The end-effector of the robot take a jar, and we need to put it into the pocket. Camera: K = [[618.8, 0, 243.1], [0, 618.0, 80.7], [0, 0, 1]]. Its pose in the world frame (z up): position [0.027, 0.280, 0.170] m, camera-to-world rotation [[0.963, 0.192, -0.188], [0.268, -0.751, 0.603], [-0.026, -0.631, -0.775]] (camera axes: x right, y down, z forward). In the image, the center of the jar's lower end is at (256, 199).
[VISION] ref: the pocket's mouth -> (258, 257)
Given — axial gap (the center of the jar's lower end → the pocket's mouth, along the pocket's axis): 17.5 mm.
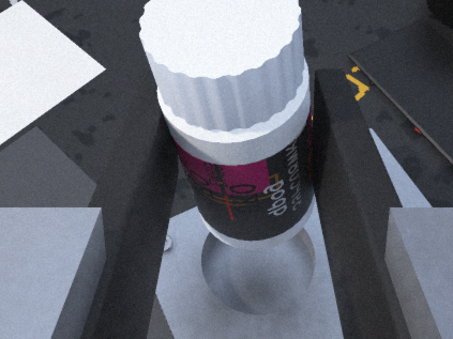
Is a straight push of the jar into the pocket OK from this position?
Not yet. Swing the jar's top 5° to the right, pivoting on its leading end. Move the jar 5 mm toward the viewer. Then guide it straight in.

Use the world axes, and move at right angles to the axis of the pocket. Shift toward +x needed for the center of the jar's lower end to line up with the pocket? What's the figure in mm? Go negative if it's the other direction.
+1

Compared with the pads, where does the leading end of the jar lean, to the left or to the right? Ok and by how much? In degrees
Right, 7°

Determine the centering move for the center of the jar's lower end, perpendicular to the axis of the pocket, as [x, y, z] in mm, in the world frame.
[1.4, -4.8, 0.0]

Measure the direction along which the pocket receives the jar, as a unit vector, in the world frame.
[0.00, 0.00, -1.00]

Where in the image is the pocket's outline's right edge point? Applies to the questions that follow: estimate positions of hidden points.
(315, 256)

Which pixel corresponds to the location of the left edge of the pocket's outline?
(201, 258)

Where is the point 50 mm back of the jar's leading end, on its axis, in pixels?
(222, 30)

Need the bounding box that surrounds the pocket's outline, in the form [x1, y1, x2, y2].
[201, 206, 315, 314]

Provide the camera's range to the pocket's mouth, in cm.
14.3 cm

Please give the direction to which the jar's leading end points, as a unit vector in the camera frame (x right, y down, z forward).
[0.12, 0.63, 0.77]

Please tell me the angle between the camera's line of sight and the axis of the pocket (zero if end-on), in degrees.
23°

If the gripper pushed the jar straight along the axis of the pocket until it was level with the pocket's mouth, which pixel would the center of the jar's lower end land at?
(257, 236)
